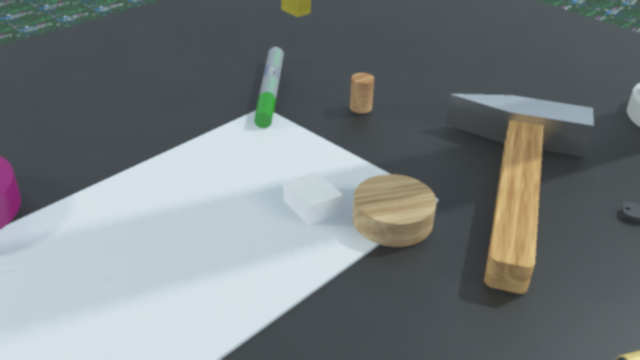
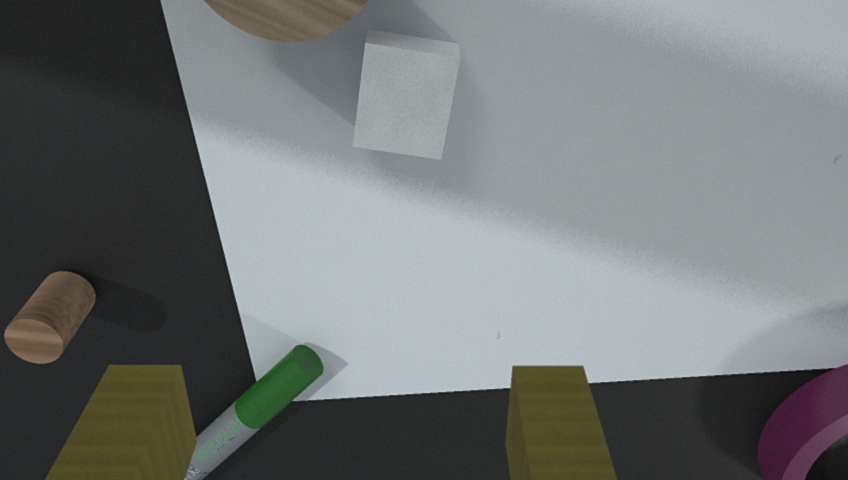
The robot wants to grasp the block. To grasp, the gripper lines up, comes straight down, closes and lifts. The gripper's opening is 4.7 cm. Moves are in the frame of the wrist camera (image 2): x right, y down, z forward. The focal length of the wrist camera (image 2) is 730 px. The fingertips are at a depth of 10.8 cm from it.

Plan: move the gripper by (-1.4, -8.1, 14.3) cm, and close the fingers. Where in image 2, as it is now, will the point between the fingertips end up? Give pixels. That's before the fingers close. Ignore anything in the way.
(351, 74)

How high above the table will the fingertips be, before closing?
0.0 cm

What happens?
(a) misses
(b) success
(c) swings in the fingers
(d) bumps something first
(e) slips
d
